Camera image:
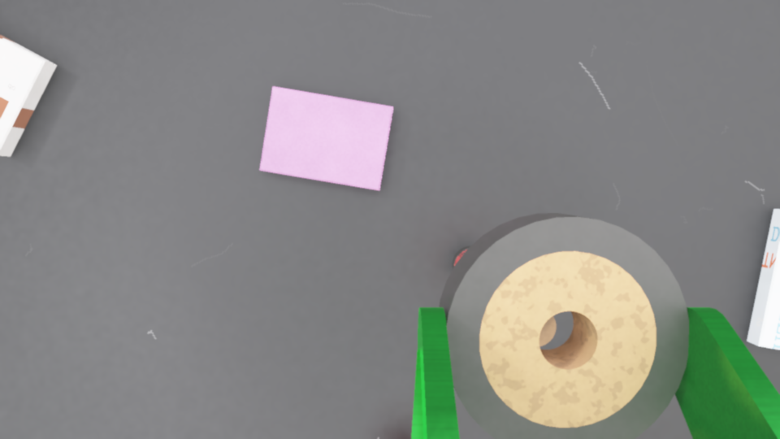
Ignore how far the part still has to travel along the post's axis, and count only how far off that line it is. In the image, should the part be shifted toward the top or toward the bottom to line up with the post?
Toward the bottom
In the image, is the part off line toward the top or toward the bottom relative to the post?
Toward the top
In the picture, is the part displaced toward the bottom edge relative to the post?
No
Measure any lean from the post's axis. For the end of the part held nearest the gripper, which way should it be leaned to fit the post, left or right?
left
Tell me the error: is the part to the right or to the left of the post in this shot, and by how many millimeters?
To the right, 0.6 millimeters
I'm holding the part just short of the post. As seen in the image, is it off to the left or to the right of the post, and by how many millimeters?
To the right, 0.6 mm
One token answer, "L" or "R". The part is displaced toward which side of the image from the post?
R
